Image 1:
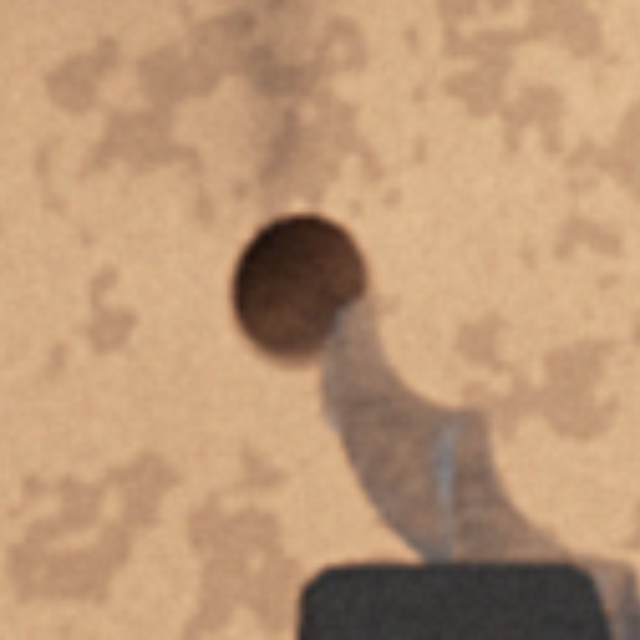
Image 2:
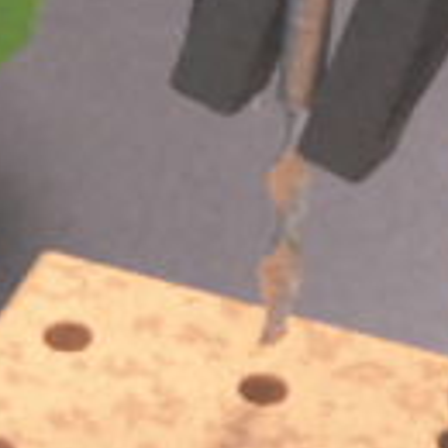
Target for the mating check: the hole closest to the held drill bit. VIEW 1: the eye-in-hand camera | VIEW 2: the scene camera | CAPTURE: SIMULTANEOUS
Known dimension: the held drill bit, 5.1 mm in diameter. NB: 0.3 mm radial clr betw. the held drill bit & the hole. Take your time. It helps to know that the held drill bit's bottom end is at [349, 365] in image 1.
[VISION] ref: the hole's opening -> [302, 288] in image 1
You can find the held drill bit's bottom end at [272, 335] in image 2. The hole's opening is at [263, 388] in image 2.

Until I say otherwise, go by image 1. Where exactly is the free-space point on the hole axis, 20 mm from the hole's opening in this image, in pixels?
[471, 481]

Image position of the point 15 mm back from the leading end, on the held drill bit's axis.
[486, 524]

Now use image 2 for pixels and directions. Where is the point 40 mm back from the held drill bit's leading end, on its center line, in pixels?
[306, 39]

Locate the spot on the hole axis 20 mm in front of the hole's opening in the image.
[278, 245]

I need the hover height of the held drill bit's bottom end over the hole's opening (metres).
0.007 m

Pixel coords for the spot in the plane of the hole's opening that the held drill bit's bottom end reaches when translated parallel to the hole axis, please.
[267, 386]

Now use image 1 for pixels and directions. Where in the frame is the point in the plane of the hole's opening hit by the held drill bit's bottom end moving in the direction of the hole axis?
[296, 302]

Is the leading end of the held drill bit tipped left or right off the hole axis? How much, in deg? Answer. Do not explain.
0 degrees

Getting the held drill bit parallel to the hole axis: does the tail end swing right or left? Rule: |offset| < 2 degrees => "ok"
ok

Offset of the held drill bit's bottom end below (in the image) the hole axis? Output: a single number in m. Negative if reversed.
+0.001
